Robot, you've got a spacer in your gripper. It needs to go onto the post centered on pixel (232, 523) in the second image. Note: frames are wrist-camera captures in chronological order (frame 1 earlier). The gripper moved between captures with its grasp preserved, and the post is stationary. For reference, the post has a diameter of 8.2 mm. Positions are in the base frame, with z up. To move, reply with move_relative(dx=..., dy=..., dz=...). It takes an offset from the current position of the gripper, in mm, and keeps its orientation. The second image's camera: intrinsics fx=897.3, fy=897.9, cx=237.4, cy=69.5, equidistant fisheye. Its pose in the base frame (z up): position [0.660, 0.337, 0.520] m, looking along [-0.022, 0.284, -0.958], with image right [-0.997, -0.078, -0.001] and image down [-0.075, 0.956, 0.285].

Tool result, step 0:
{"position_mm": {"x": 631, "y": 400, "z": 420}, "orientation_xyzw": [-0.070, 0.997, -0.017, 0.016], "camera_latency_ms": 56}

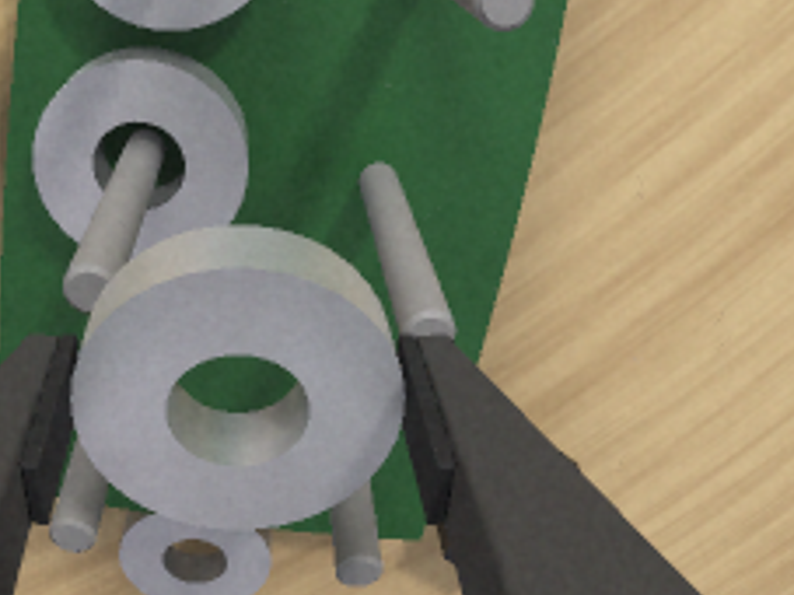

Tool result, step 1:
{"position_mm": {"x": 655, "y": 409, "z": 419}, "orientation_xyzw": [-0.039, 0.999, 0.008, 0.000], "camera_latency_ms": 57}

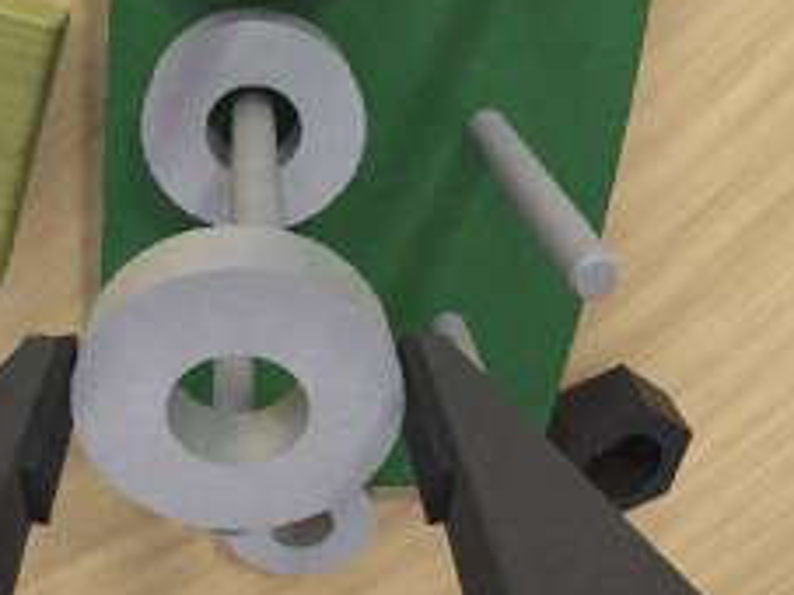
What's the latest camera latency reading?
57 ms

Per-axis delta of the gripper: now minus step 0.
{"x": 24, "y": 9, "z": -1}
